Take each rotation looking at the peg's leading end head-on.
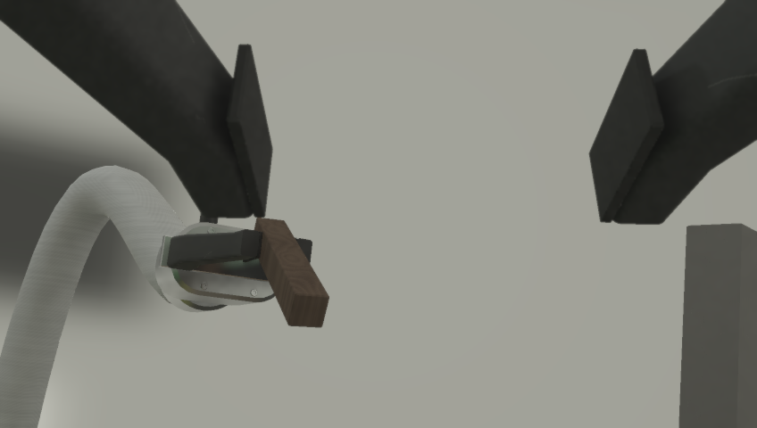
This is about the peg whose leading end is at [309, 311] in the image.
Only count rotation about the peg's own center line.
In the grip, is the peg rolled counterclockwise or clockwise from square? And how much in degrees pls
Counterclockwise, 4°
